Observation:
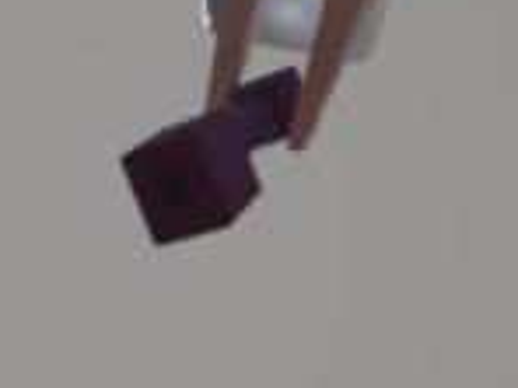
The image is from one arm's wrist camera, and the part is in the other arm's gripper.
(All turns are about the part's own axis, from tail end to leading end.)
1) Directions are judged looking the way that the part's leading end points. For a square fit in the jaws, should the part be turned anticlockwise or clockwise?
anticlockwise
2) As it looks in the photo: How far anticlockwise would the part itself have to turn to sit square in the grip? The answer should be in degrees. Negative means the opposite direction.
-29.2
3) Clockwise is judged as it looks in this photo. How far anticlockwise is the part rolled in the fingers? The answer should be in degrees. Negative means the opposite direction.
29.2
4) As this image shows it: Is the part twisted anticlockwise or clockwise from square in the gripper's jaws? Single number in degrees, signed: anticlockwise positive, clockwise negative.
29.2
